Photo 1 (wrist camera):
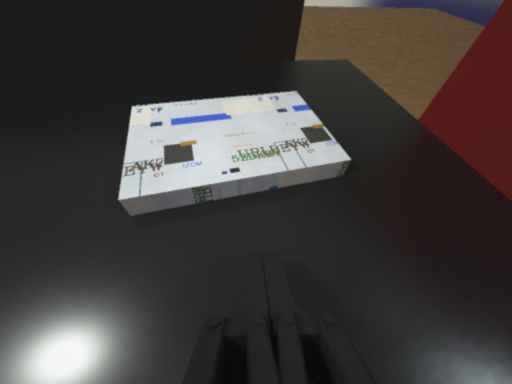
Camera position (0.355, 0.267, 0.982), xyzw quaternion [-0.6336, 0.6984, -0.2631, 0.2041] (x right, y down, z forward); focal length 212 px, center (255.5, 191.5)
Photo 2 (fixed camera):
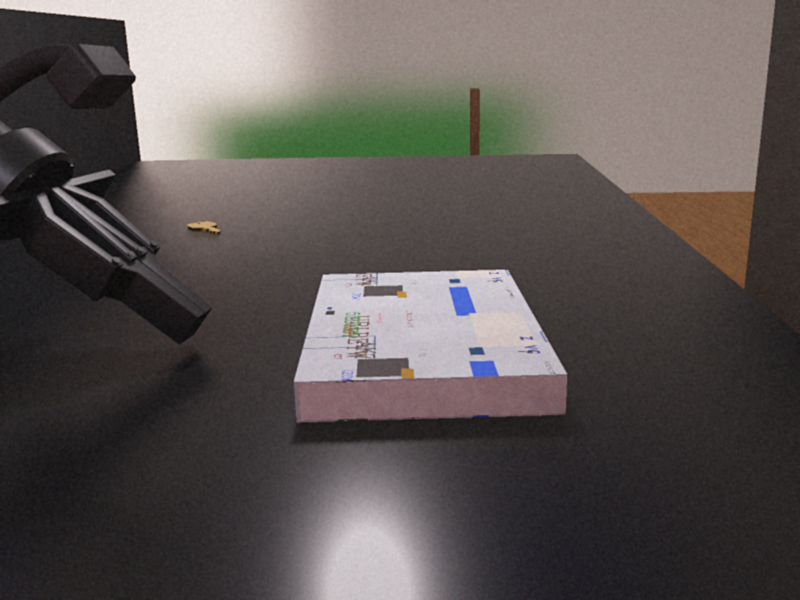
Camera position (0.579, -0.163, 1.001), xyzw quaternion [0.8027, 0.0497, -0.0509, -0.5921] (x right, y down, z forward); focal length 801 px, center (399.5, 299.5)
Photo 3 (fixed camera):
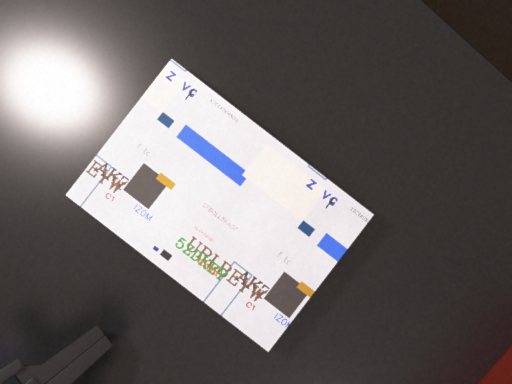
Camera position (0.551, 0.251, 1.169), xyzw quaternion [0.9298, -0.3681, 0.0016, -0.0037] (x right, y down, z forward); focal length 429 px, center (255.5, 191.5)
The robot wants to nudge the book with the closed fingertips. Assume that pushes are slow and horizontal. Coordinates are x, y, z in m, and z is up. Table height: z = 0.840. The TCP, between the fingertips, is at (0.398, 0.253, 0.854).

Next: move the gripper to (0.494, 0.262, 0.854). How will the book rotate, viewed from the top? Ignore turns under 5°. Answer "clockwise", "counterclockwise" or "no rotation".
no rotation

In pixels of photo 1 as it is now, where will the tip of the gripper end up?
(236, 159)
